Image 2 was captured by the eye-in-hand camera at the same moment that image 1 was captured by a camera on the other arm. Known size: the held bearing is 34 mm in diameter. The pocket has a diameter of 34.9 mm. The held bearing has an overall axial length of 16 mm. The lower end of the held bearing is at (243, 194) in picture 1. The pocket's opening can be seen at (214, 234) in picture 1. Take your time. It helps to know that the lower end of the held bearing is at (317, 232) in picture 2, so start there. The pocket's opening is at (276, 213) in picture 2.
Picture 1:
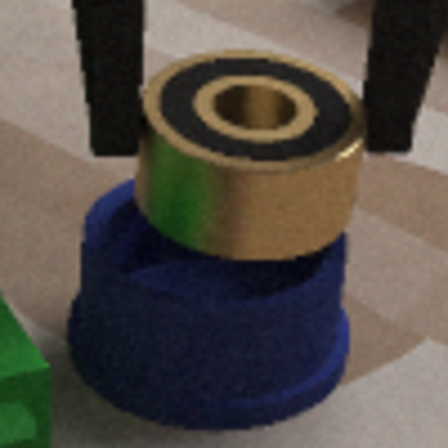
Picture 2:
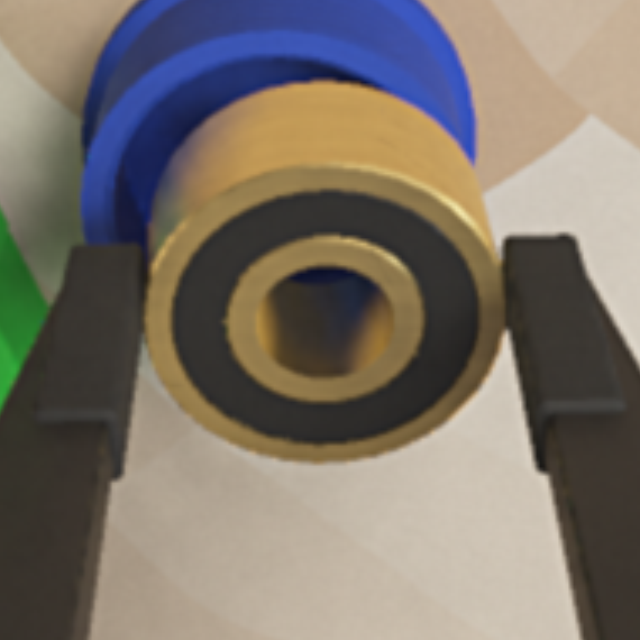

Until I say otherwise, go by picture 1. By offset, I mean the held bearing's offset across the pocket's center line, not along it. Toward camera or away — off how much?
2 mm away from the camera.
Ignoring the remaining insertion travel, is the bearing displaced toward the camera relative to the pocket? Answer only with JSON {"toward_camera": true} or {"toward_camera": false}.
{"toward_camera": false}
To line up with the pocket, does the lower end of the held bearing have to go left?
yes
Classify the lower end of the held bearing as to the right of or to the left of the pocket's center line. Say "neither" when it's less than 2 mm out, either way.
right
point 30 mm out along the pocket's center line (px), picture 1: (226, 61)
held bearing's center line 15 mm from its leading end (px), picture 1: (254, 112)
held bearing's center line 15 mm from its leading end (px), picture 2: (324, 317)
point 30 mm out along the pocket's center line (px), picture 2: (272, 371)
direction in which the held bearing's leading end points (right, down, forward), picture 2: [0.00, -0.46, 0.89]
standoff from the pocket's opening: 6 mm
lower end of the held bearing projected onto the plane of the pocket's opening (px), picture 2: (317, 202)
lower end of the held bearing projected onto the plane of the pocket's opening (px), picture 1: (241, 229)
